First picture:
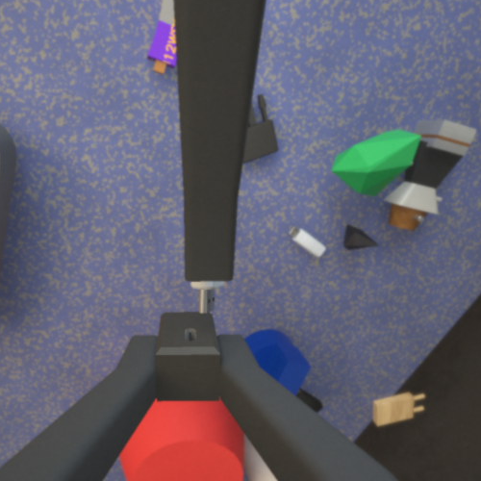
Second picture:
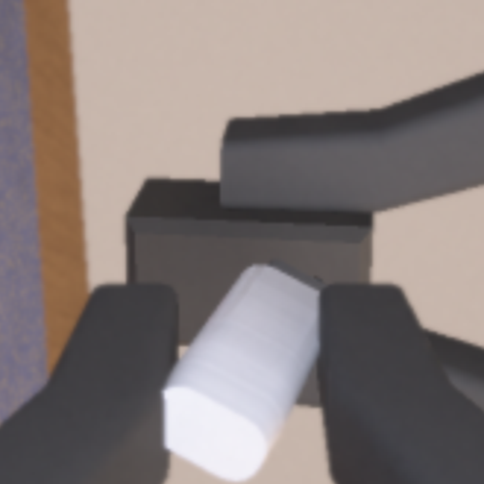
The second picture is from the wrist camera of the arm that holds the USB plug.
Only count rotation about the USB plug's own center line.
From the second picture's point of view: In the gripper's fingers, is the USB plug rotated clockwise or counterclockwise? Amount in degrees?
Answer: Clockwise, 24°
